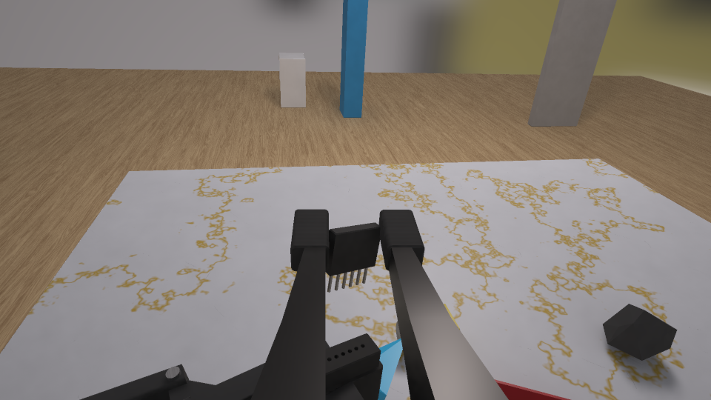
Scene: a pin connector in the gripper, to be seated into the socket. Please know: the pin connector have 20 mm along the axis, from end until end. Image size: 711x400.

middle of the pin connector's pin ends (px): (346, 286)
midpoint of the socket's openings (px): (346, 352)
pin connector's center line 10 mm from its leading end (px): (351, 257)
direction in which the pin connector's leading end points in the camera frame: [-0.15, 0.93, 0.35]
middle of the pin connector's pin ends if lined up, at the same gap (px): (352, 286)
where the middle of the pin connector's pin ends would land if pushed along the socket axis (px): (341, 353)
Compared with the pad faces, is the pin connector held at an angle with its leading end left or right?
left
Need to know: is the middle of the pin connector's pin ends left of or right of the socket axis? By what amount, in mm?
2 mm left
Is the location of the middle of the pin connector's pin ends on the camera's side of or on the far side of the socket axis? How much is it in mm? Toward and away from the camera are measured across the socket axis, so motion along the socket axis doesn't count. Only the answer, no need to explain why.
0 mm
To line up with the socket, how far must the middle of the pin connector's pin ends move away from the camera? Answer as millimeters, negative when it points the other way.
0
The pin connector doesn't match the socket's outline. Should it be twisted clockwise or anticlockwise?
clockwise
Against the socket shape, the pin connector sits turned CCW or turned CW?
CCW
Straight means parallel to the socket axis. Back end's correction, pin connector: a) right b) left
b
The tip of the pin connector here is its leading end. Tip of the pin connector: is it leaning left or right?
Left.
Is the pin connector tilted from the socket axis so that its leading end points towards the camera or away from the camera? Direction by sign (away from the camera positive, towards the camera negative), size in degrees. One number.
-7
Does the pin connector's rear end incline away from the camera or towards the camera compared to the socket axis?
away
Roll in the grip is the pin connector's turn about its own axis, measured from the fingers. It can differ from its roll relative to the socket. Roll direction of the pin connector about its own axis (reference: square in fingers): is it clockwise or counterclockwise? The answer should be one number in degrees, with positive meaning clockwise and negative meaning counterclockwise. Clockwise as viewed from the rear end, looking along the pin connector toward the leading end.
-31
